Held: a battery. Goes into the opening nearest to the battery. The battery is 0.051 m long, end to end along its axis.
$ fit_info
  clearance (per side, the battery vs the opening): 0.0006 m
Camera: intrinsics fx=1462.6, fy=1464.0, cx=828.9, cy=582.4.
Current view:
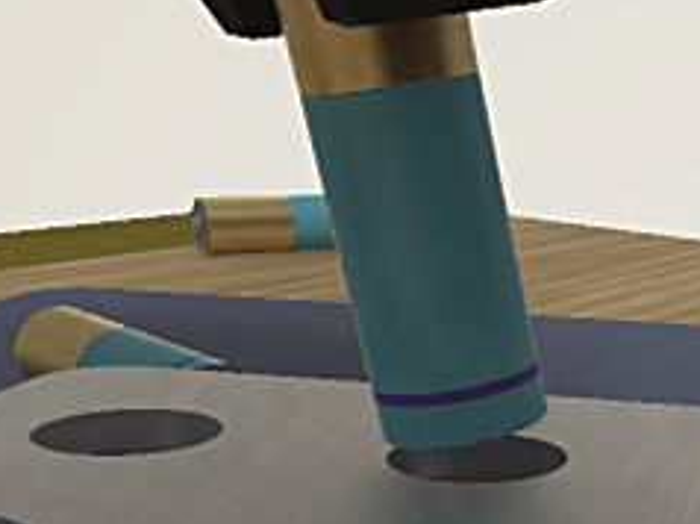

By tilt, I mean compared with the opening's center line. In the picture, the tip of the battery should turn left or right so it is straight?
left
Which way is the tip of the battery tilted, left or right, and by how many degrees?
Right, 11 degrees
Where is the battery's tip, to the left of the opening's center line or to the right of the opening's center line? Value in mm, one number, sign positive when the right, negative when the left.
-1
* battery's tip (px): [467, 426]
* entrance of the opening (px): [478, 456]
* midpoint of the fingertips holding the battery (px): [392, 22]
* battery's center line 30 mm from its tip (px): [387, 66]
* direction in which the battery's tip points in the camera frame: [0.12, 0.91, 0.39]
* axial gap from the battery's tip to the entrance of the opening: 2 mm
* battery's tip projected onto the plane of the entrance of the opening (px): [468, 453]
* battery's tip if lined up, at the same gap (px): [477, 430]
